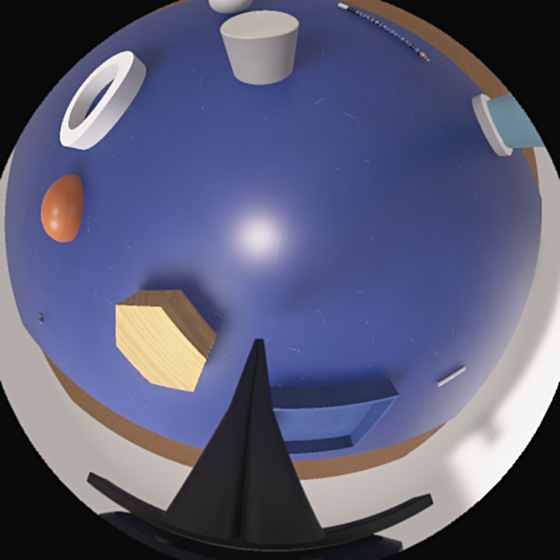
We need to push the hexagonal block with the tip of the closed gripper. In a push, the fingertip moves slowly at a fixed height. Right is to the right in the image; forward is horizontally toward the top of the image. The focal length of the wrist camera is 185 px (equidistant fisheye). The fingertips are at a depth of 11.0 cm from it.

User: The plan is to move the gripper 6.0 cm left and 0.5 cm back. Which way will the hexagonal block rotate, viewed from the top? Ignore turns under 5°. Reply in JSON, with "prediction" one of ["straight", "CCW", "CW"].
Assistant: {"prediction": "straight"}

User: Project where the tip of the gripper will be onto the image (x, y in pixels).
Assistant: (176, 341)

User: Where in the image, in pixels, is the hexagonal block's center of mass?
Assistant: (162, 342)
